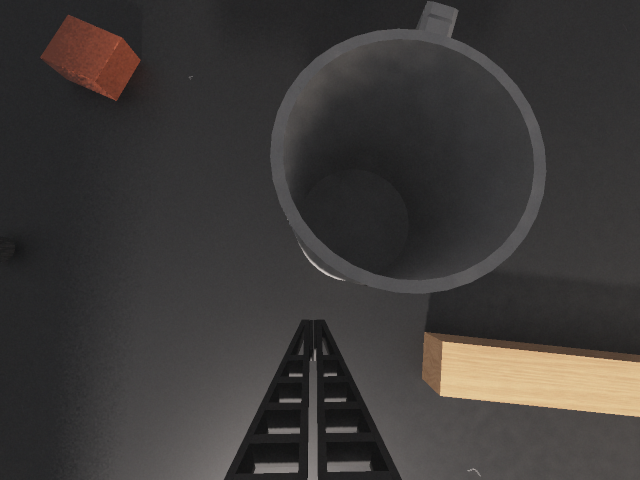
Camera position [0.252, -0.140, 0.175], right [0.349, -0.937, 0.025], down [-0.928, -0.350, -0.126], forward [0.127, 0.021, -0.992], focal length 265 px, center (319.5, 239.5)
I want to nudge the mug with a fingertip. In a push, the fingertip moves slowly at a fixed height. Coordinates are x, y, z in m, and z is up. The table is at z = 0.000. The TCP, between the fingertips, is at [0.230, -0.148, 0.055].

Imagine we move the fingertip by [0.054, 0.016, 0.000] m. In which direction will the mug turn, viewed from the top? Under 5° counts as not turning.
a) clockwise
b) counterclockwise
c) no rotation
a
